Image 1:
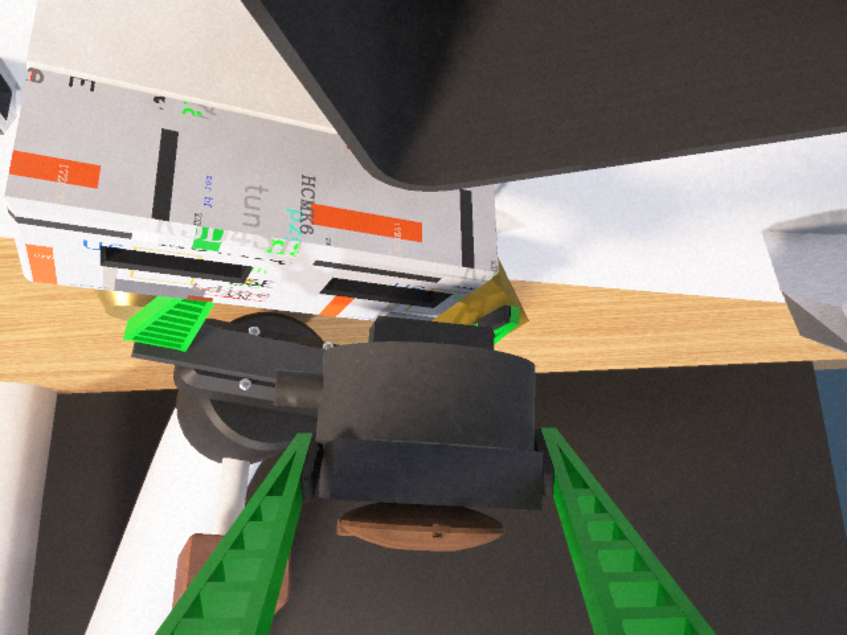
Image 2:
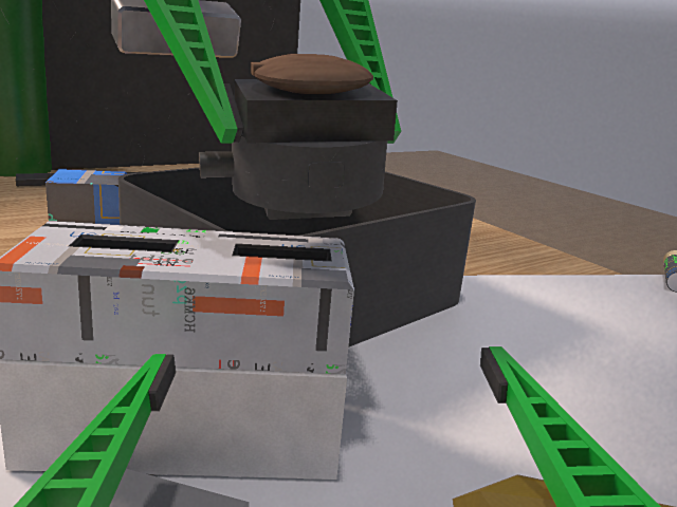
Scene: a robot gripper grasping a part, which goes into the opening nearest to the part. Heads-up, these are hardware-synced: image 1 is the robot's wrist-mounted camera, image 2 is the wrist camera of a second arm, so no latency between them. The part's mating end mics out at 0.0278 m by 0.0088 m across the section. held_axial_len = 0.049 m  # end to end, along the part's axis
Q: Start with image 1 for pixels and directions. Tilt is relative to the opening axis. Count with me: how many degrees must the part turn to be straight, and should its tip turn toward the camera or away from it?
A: 4.2 degrees, away from the camera.

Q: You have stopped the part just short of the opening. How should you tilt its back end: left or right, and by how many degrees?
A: Right, 3.9°

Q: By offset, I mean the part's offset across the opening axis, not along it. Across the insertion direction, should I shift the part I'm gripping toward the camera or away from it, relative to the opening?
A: I should shift it away from the camera.

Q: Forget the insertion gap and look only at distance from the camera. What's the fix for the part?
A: Move it away from the camera.

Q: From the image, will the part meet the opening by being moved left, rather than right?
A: Yes
